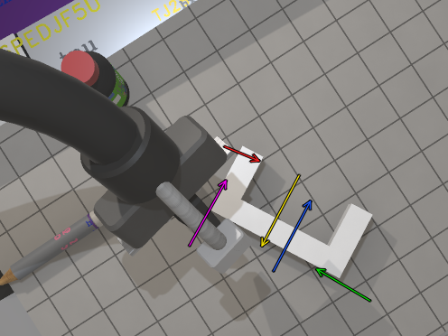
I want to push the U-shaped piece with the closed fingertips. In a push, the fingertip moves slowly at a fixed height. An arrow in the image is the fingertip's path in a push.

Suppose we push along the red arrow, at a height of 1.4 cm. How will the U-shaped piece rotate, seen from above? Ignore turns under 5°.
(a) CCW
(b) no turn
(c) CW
c
